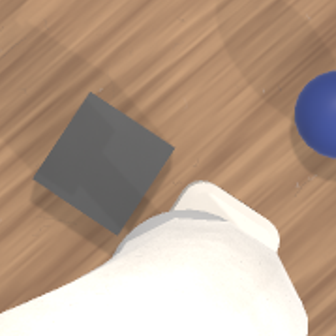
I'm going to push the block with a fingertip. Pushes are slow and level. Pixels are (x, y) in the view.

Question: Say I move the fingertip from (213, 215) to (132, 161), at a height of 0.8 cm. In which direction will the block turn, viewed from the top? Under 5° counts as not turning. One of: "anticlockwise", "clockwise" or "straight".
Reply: anticlockwise
